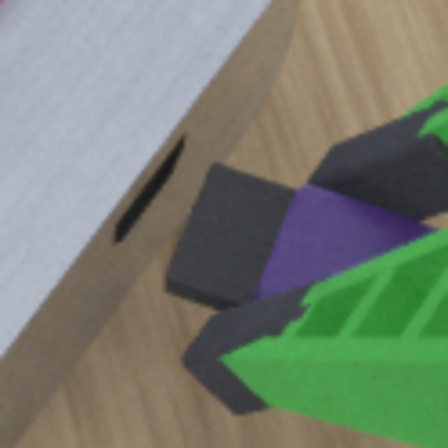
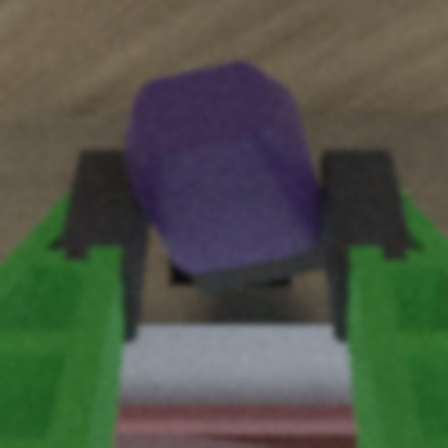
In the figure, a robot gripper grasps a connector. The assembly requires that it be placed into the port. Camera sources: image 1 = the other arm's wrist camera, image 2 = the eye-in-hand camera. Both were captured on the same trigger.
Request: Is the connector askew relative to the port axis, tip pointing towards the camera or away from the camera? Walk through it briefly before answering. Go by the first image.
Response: If it were straight, the connector would be seen about 79° from end-on
It's seen about 82° from end-on
Its rear end leans 82 - 79 = 3° away from the camera, so its tip points towards the camera
Final answer: Towards
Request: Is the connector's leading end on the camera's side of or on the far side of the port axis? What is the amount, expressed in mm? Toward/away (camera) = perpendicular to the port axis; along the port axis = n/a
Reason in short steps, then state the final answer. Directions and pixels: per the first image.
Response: The first image: tip at [187, 231], port at [148, 193]
The second image: tip at [259, 256], port at [229, 261]
Let g be the gap along the axis, d the offset away from the first image's camera, and s the offset downward in the first image
s ≈ 1.6 mm
In the first image it looks 5.9 mm out along the axis: 0.98 g + 0.21 d = 5.9
In the second image it looks 0.6 mm out along the axis: 0.48 g + 0.77 d + 0.42 s = 0.6
Solving: g = 7.0 mm, d = -4.4 mm
Final answer: Camera's side, 4.4 mm
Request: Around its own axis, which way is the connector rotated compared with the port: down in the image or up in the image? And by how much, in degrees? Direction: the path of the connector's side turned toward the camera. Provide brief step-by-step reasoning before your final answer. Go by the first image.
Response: Across its tip, its midline runs from [163, 289] to [211, 174]
Matched to the port, that would run from [163, 285] to [211, 178]
So it's rolled about 7° down in the image
Final answer: Down, 7 degrees
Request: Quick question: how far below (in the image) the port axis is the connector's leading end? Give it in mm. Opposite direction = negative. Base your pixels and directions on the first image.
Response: 1.6
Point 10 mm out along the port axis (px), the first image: [223, 236]
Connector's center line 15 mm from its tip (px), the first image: [315, 276]
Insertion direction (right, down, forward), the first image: [-0.81, -0.49, 0.33]
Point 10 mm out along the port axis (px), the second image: [229, 221]
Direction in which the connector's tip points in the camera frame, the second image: [0.19, 0.46, 0.87]
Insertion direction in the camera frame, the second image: [0.00, 0.51, 0.86]
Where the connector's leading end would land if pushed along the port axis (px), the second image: [258, 283]
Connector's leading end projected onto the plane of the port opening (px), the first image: [134, 200]
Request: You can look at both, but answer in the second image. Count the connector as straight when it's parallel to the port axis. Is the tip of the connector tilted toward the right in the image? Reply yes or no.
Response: yes
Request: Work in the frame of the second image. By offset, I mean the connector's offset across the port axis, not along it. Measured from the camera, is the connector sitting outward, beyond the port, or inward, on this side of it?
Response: Inward
